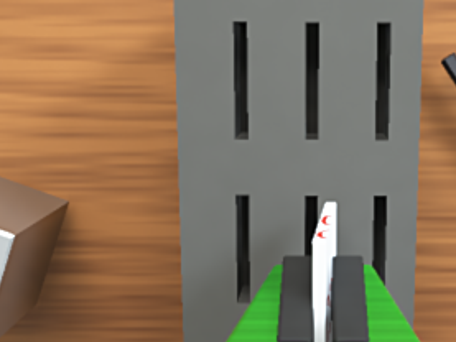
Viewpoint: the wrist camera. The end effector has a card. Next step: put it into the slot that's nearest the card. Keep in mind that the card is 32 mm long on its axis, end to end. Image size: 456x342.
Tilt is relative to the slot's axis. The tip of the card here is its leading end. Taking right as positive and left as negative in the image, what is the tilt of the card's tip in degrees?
4.2°

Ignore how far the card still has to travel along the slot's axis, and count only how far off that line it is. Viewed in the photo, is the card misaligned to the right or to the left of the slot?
Right

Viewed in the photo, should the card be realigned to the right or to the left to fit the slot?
Left

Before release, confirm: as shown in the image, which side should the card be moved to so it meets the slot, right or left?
Left
